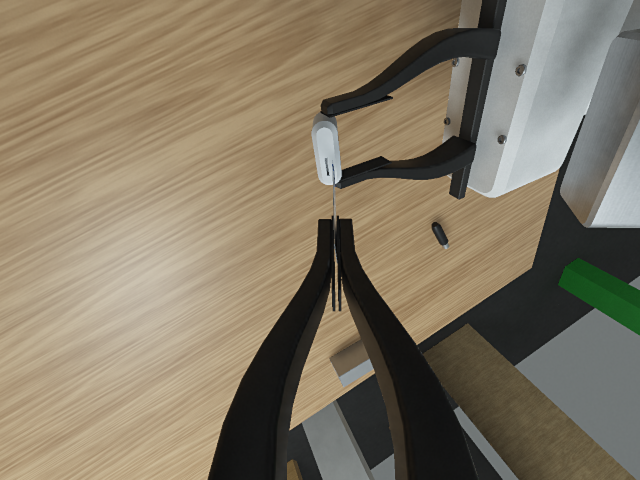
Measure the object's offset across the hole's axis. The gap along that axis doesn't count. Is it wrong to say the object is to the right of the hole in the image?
No
